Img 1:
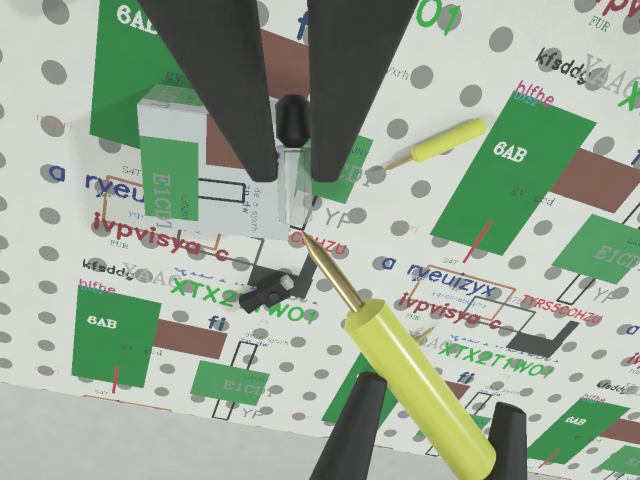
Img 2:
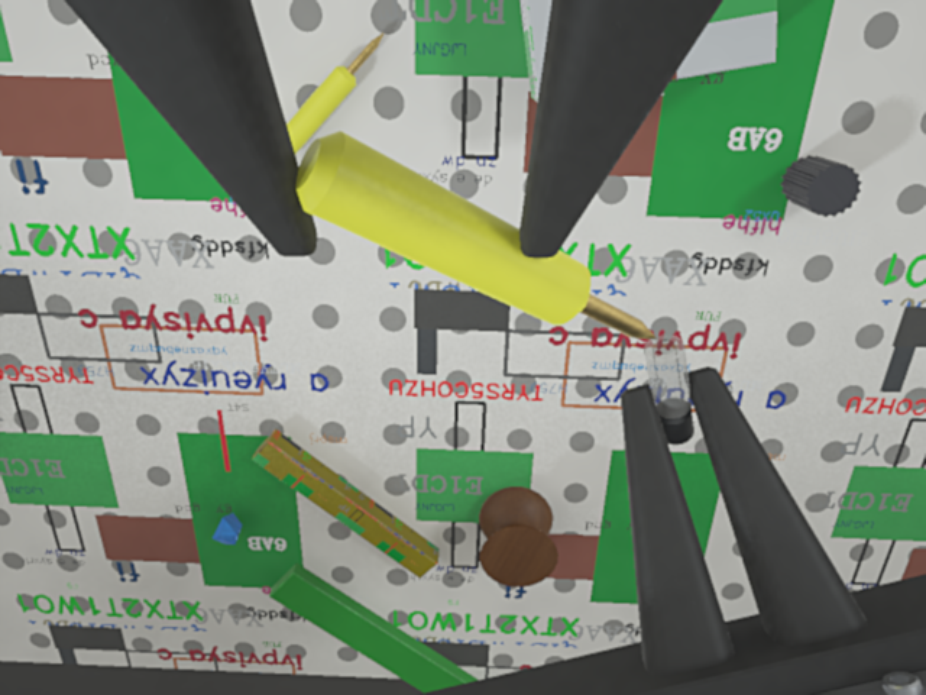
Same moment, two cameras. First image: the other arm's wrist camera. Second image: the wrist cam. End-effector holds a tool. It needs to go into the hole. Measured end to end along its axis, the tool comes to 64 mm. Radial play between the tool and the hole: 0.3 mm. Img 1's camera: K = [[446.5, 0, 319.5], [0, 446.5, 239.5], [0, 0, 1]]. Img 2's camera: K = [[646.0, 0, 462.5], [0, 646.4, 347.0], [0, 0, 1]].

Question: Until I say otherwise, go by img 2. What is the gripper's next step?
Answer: Swing the tool's rear end 33° to the right and 20° away from the viewer, pivoting on its tip. Shift the tool 1.3 mm to the right. Then push it straight in.
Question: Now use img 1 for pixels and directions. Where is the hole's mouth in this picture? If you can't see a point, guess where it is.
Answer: (295, 221)
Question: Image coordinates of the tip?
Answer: (301, 231)
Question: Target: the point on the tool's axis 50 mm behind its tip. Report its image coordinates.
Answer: (442, 418)
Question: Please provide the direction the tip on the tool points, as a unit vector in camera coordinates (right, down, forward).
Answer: [-0.59, -0.80, -0.10]
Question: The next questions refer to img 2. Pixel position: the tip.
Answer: (654, 338)
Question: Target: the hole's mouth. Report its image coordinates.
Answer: (663, 346)
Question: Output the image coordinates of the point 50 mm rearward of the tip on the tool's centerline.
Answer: (409, 215)
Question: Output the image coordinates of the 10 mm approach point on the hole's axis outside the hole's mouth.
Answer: (657, 301)
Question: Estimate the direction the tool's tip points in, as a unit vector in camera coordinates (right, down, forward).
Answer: [0.79, 0.31, 0.54]
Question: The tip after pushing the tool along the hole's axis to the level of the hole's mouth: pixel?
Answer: (656, 347)
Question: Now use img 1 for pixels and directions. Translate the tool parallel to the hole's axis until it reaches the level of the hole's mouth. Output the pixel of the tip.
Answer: (301, 220)
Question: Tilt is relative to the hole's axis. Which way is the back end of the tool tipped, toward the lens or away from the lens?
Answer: Toward the lens
